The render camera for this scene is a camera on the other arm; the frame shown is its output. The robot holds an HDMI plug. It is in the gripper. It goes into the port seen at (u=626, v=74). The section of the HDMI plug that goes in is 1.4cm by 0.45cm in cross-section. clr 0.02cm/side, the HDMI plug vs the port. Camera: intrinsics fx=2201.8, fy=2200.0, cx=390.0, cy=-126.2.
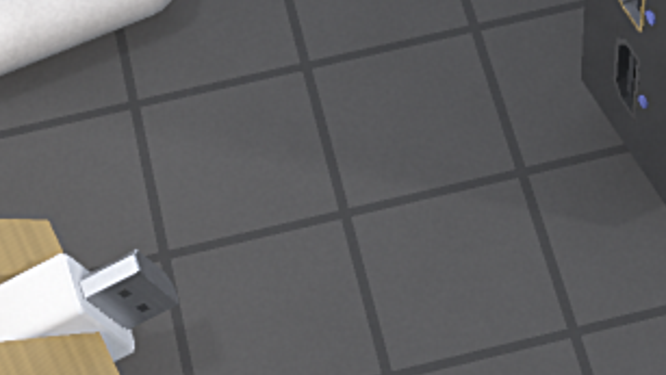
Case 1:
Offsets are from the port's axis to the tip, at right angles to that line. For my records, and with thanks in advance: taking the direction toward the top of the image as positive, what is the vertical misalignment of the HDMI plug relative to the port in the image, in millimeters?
+1.9 mm

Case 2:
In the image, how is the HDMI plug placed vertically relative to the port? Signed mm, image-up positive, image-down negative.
+1.9 mm

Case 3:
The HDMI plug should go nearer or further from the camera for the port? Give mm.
Nearer, 10.4 mm.

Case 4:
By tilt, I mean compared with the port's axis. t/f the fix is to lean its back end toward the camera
true

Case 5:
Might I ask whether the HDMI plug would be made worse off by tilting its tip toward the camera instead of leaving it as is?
Yes

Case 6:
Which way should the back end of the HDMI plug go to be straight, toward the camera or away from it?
Toward the camera, by 20°.

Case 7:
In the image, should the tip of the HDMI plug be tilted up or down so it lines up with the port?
down
